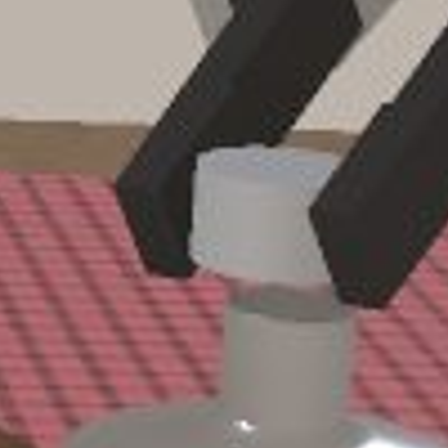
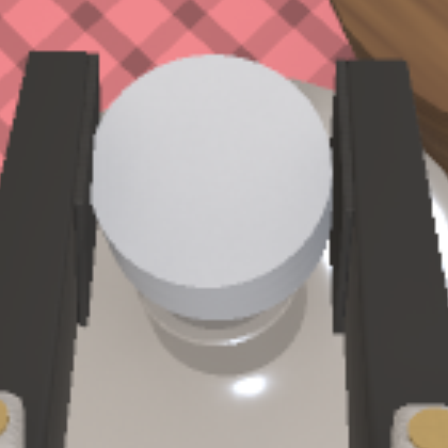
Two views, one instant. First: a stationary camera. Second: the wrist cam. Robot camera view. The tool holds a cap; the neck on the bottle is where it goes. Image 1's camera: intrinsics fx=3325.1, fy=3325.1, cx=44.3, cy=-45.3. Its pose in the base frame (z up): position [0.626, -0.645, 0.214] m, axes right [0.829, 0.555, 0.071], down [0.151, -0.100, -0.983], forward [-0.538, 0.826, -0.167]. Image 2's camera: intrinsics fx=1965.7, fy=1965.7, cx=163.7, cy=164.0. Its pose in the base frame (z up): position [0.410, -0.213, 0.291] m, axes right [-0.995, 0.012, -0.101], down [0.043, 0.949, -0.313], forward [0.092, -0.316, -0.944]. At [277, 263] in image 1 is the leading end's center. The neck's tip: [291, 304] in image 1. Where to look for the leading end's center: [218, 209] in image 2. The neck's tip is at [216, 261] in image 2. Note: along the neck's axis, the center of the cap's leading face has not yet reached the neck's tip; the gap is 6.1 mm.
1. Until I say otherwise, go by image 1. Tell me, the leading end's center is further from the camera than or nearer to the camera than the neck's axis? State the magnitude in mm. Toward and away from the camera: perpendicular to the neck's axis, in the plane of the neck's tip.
2.8 mm nearer
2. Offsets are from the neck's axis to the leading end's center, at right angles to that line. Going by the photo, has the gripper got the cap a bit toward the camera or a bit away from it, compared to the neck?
A bit toward the camera, 2.8 mm.
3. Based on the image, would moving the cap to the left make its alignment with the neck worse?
Yes
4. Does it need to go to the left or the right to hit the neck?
right
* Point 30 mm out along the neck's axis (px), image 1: [310, 82]
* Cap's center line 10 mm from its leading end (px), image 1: [282, 189]
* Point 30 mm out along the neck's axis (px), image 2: [190, 170]
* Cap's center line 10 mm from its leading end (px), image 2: [211, 178]
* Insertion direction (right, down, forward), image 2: [0.10, 0.31, 0.94]
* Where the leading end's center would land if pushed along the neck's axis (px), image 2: [223, 226]
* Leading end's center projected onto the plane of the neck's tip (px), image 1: [273, 307]
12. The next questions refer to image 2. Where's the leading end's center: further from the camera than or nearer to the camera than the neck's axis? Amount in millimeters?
3.4 mm further
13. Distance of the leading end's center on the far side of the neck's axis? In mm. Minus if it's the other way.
3.4
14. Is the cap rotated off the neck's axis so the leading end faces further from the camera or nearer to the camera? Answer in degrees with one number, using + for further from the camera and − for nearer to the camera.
0
